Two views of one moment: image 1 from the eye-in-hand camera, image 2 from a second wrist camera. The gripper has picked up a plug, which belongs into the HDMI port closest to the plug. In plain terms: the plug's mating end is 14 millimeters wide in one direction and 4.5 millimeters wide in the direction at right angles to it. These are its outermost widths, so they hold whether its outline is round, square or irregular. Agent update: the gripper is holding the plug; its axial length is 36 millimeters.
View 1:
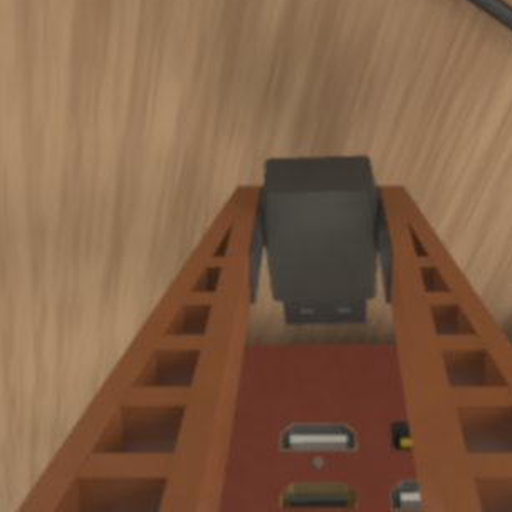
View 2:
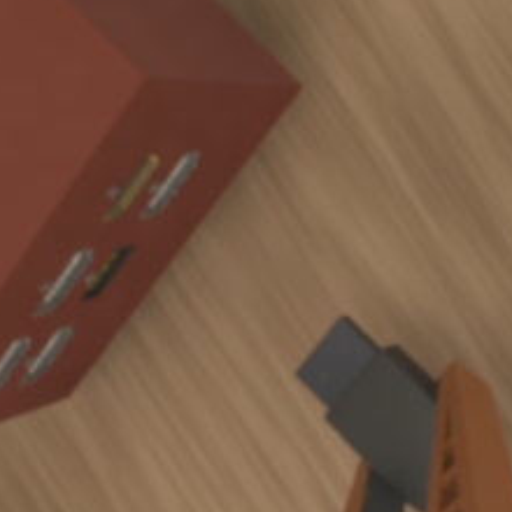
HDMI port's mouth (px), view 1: (318, 436)
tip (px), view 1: (326, 313)
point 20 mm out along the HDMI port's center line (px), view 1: (317, 380)
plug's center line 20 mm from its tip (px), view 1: (321, 241)
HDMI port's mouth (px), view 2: (171, 185)
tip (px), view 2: (322, 343)
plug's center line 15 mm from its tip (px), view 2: (383, 404)
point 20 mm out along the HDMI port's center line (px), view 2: (251, 265)
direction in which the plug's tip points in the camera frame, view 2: [-0.71, -0.69, 0.15]
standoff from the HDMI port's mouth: 38 mm
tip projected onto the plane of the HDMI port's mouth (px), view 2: (171, 192)
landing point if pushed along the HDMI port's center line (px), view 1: (327, 429)

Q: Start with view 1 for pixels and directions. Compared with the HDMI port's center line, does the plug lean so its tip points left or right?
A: right

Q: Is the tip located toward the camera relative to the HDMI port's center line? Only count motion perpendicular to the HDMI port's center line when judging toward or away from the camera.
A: no

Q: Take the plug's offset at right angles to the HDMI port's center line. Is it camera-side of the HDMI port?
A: No.

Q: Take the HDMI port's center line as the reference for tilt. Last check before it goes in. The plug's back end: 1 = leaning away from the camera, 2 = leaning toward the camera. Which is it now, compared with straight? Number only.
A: 2

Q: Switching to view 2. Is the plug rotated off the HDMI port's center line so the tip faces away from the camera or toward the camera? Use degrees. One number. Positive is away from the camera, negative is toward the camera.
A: +3.9

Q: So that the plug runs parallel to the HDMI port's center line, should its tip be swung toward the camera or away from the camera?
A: toward
